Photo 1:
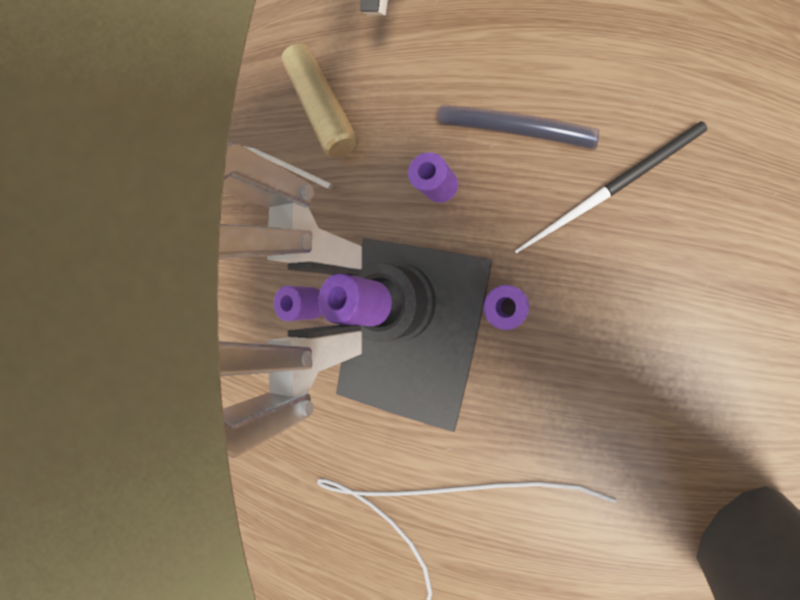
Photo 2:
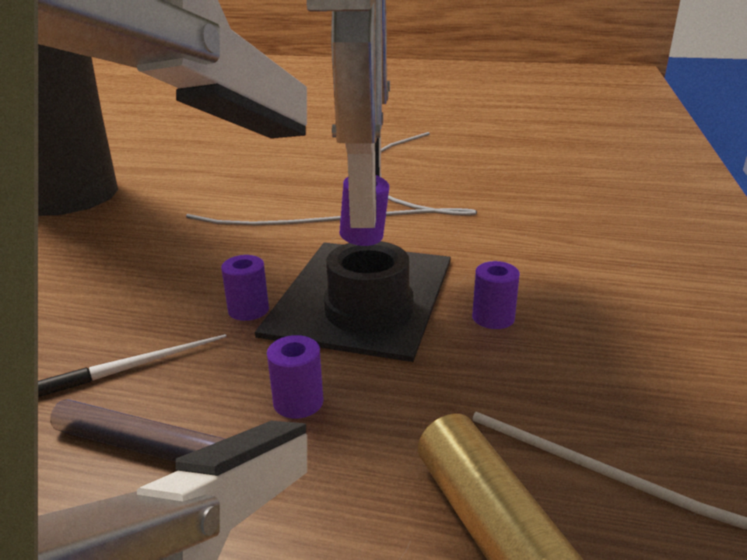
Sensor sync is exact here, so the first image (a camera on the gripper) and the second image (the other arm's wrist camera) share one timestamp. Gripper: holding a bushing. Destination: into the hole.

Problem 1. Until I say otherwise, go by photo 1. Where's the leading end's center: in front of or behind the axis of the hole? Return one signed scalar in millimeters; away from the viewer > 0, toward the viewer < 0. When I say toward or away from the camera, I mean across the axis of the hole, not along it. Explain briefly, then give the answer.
Photo 1: leading end at (371, 303), hole at (377, 302)
Photo 2: leading end at (361, 233), hole at (367, 258)
Let g be the gap along the axis, d the offset away from photo 1's camera, and s the offset downward in photo 1
s ≈ 0.5 mm
In photo 1 it looks 2.5 mm out along the axis: 0.42 g + 0.91 d = 2.5
In photo 2 it looks 10.5 mm out along the axis: 0.88 g - 0.03 d + 0.47 s = 10.5
Solving: g = 11.6 mm, d = -2.6 mm
Answer: -2.6
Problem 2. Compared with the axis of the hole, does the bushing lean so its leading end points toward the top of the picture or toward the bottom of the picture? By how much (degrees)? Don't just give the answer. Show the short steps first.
Leading end at (371, 303)
20 mm back along its center line: (343, 299)
If it were straight, that would be at (348, 304)
The difference has a component of 4.7 px toward the top of the picture
At about 2.67 px/mm, that's 4.7 / 2.67 = 1.8 mm
Its rear end leans asin(1.8 / 20) = 5° that way, so its leading end points toward the bottom of the picture
Answer: Down, 5 degrees
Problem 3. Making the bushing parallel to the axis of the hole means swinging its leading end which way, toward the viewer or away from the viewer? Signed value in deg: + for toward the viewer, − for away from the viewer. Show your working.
If it were straight, the bushing would be seen about 25° from end-on
It's seen about 33° from end-on
Its rear end leans 33 - 25 = 8° away from the viewer, so its leading end points toward the viewer
Answer: -8
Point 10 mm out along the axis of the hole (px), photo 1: (368, 302)
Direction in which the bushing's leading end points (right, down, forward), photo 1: [0.47, 0.09, 0.88]
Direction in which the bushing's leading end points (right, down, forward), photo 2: [-0.10, 0.81, 0.58]
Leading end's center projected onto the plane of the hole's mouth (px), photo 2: (362, 257)
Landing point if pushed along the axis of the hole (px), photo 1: (382, 303)
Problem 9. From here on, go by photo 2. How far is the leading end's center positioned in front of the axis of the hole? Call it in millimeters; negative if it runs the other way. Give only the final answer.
-0.7
